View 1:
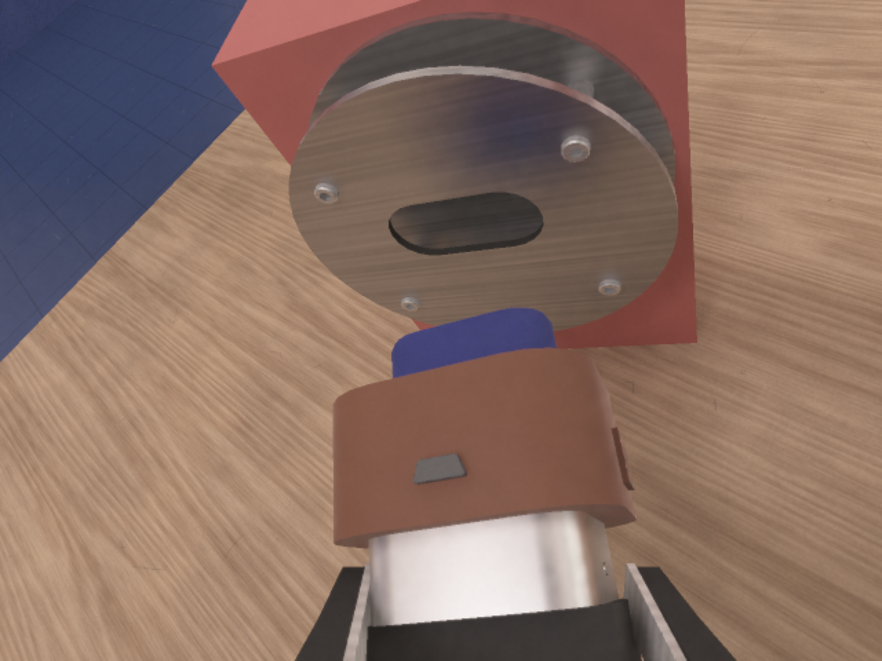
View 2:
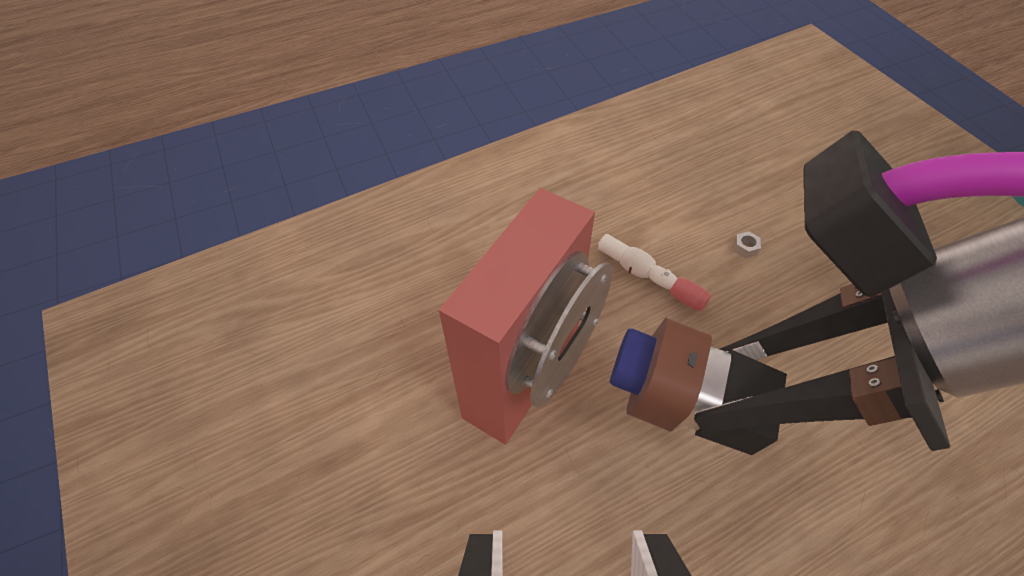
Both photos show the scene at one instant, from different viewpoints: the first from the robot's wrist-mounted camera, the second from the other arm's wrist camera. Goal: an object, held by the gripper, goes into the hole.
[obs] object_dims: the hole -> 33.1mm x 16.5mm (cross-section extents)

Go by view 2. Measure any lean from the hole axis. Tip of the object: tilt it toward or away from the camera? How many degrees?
Away, 13.3°
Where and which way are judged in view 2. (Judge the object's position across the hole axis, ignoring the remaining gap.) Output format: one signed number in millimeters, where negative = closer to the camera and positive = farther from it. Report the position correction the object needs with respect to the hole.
-5.5
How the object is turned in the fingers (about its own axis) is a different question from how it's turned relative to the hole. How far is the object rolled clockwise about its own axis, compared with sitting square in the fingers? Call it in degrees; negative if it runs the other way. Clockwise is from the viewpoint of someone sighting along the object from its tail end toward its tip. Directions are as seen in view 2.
-21.6
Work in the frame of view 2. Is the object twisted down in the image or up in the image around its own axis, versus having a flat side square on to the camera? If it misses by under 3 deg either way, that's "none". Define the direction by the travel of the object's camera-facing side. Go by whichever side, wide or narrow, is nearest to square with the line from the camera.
Up
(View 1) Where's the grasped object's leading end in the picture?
(469, 335)
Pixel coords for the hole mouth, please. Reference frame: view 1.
(463, 226)
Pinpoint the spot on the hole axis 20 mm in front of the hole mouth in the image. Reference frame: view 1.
(448, 308)
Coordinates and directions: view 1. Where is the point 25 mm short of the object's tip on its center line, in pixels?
(484, 466)
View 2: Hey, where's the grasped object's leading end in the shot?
(619, 355)
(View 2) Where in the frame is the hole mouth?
(574, 333)
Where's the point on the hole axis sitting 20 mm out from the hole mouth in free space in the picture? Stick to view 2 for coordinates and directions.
(611, 352)
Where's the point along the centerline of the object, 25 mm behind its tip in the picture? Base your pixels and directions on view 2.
(667, 374)
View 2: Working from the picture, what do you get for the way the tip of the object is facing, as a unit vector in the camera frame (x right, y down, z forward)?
[-0.93, -0.37, 0.08]
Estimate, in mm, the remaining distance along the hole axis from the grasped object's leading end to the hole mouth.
23.6 mm
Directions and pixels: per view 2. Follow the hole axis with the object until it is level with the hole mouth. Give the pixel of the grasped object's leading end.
(576, 333)
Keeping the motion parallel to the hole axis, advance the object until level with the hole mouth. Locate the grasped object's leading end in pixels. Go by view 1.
(484, 238)
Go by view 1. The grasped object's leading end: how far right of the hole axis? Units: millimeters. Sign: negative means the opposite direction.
4.7
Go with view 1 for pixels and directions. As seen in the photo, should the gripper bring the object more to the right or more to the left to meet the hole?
It should bring it more to the left.
